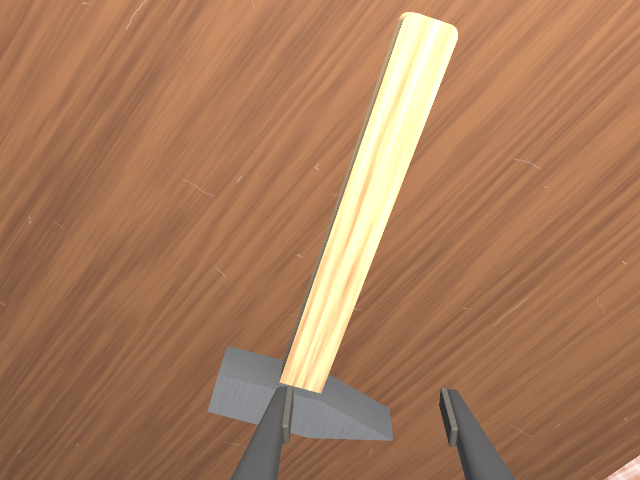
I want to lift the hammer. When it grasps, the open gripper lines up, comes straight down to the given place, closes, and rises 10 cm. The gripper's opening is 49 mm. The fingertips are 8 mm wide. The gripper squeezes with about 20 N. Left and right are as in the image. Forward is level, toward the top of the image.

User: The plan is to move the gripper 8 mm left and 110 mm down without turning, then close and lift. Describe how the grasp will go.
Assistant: It swings in the fingers, since they grip too far from its center of mass.

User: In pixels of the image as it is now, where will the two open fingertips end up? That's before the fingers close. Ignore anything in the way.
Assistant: (294, 254) and (388, 255)

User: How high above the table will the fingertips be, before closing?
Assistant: 8 mm

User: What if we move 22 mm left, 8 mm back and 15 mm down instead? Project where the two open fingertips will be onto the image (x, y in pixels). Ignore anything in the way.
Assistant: (236, 382) and (369, 384)

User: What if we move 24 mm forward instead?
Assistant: (292, 332) and (446, 334)

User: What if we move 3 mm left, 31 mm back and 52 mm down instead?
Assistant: (296, 372) and (406, 374)

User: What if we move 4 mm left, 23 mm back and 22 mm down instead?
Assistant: (289, 403) and (414, 406)

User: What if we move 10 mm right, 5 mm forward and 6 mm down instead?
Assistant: (322, 370) and (466, 372)

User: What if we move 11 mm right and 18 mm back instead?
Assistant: (325, 435) and (466, 438)

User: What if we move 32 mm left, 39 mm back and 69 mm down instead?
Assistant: (239, 361) and (340, 363)

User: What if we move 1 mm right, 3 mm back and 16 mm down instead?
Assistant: (299, 371) and (434, 373)
